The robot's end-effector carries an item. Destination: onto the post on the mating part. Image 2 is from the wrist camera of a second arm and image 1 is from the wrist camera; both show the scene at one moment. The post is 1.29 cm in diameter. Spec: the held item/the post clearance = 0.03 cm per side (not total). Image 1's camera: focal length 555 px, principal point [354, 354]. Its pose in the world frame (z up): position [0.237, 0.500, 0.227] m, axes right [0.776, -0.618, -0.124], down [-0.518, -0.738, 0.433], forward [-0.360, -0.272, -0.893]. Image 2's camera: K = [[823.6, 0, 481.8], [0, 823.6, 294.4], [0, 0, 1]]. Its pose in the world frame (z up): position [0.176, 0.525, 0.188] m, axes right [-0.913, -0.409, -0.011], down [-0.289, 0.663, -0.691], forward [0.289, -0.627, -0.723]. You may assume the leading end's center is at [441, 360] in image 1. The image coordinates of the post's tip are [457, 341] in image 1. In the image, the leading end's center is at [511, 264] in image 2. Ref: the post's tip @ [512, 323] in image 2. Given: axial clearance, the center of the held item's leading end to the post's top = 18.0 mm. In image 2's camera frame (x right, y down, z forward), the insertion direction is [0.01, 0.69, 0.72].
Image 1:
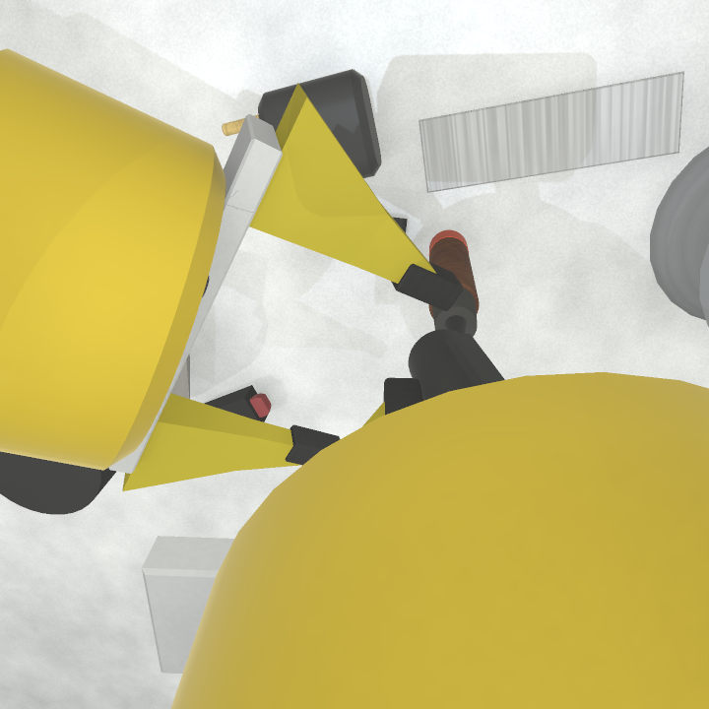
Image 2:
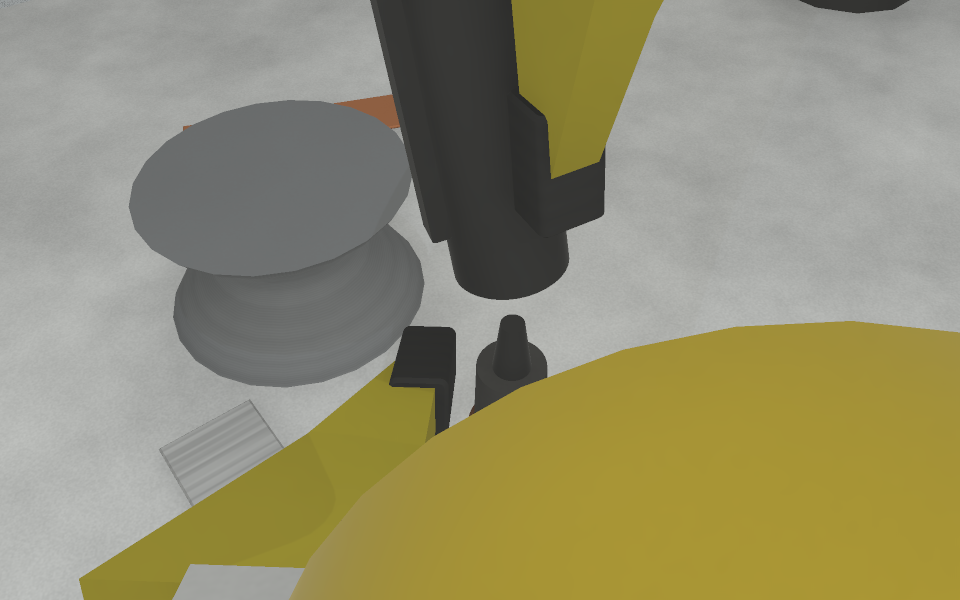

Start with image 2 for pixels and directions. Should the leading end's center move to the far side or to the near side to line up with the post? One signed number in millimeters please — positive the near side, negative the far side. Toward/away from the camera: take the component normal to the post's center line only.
-6
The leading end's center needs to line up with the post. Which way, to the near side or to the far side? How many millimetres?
Far side, 6 mm
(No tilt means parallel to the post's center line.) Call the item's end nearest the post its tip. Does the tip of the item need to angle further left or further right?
Further left
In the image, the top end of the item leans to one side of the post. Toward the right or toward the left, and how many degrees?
Toward the left, 8.5°
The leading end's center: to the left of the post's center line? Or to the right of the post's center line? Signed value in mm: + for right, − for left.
0
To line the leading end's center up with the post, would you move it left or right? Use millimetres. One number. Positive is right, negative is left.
0
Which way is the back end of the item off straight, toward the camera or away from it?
Away from the camera, by 7.9°.
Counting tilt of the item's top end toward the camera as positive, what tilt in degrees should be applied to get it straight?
7.9°
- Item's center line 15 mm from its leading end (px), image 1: [456, 388]
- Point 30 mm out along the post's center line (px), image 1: [463, 399]
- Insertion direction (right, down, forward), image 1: [0.12, -0.43, 0.89]
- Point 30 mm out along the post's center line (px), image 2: [516, 167]
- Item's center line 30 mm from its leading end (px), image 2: [476, 49]
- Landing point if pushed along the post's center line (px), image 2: [509, 351]
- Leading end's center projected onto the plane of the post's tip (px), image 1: [440, 329]
